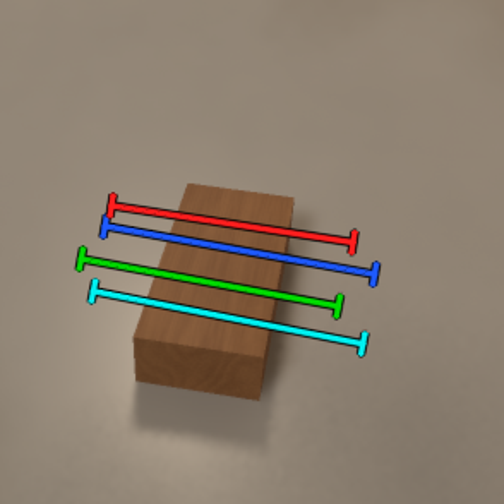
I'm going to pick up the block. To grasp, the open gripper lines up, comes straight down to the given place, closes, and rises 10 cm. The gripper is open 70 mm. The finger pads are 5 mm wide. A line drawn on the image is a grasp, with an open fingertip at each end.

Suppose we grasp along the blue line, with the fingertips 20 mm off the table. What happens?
The fingers miss it, and close on air.
